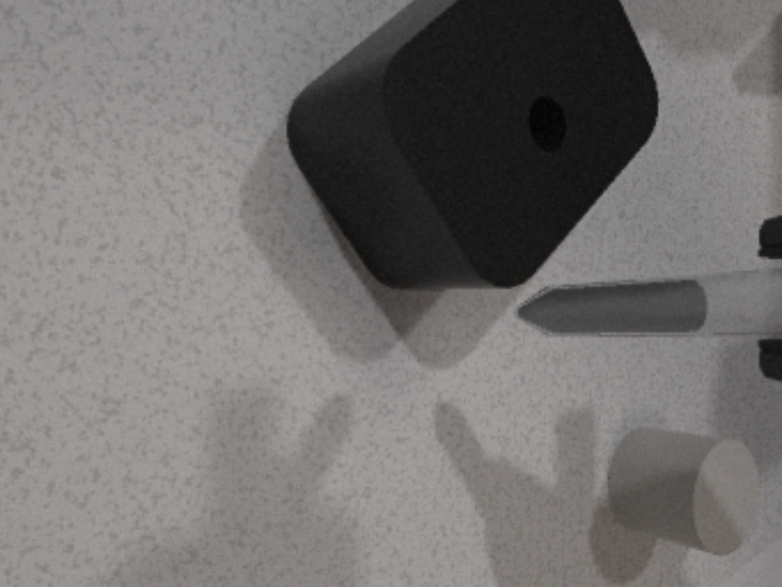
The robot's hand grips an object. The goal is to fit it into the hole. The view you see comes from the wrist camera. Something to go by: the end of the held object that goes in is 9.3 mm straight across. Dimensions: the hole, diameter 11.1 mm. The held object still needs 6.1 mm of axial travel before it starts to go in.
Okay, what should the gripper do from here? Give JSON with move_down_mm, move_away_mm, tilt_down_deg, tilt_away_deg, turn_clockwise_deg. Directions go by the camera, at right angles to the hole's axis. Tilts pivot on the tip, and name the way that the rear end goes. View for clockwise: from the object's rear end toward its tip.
{"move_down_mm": -35.8, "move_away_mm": 20.2, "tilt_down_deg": 3, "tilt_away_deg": -1, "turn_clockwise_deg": 0}
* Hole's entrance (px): (549, 124)
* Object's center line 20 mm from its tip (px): (605, 309)
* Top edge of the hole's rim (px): (546, 96)
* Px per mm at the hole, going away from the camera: 3.4
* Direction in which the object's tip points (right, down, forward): [-0.57, 0.05, 0.82]
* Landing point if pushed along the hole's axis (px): (495, 312)
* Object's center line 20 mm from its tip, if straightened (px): (605, 314)
